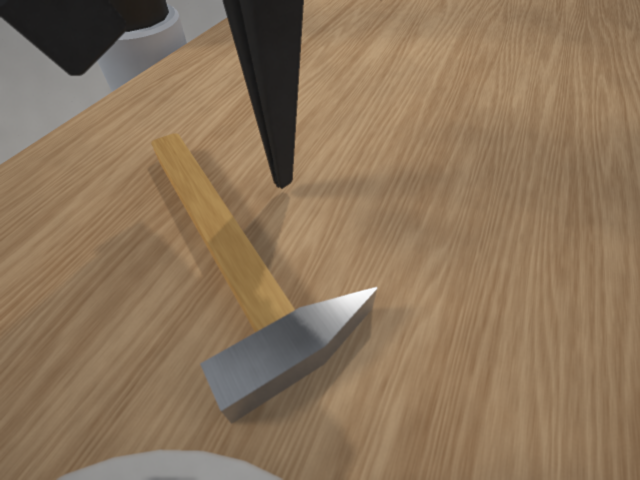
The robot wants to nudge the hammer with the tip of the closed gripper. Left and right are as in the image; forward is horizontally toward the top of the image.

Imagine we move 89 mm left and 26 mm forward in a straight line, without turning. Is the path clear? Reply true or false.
false
